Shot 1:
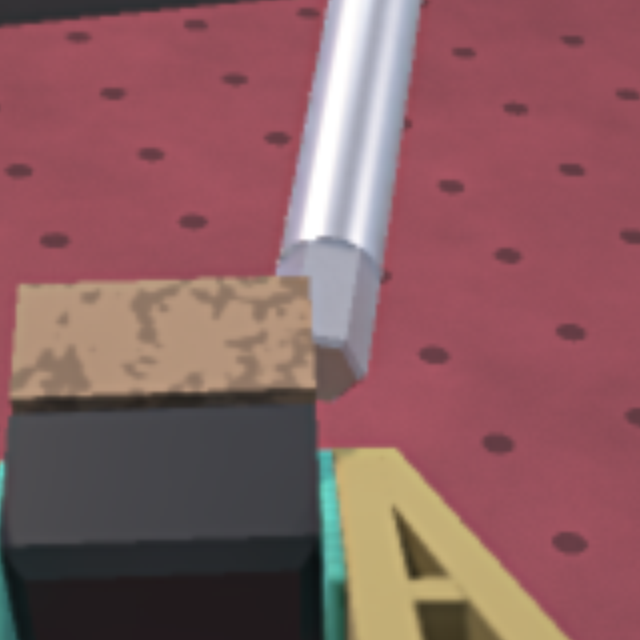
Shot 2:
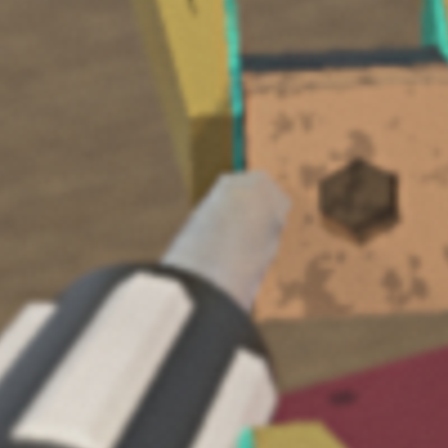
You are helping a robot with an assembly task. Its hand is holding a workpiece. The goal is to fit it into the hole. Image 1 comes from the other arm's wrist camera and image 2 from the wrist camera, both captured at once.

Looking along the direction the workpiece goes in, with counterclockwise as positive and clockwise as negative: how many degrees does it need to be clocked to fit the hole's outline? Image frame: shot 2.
22°
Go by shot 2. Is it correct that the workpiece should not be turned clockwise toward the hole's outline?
Yes
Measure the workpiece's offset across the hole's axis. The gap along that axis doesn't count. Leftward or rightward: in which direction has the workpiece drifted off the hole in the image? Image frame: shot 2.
Leftward
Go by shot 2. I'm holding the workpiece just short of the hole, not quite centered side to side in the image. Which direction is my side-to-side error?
Leftward.
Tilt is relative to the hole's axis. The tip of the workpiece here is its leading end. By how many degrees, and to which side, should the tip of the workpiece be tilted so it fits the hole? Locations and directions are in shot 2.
9° to the left
